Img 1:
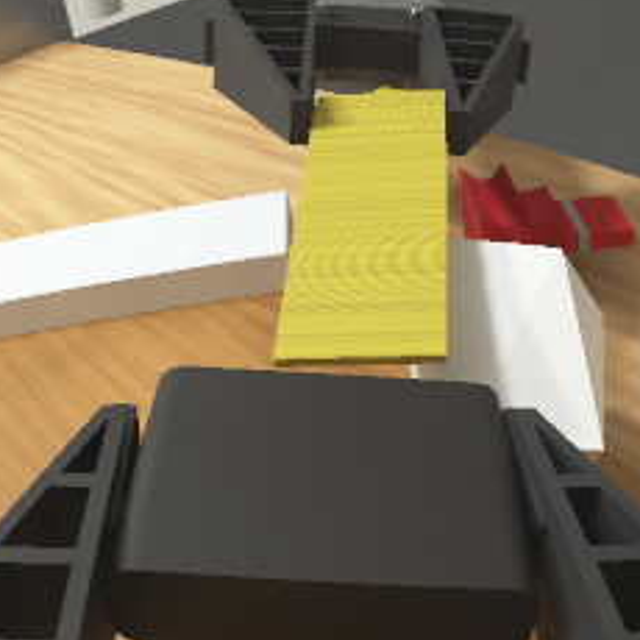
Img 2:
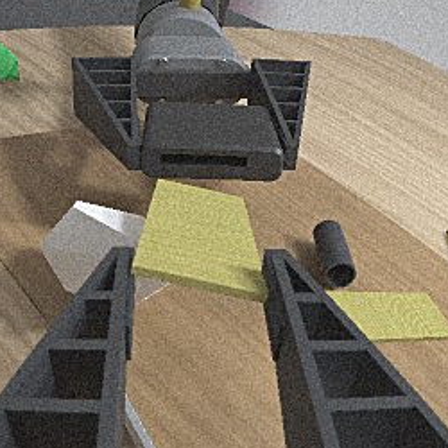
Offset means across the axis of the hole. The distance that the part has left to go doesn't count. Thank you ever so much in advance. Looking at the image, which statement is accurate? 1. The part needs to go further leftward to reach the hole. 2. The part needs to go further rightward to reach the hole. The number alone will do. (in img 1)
1
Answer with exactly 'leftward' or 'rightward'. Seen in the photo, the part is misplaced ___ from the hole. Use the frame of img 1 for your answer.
rightward
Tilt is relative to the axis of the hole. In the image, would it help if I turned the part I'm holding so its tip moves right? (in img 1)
Yes
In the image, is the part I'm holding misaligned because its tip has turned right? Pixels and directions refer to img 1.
No
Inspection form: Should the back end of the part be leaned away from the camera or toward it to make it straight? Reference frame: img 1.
The back end should be leaned 15° away from the camera.
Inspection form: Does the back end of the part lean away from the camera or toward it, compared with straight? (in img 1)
The back end leans 15° toward the camera.
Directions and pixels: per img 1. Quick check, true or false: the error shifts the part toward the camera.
False
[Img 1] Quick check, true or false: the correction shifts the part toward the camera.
True
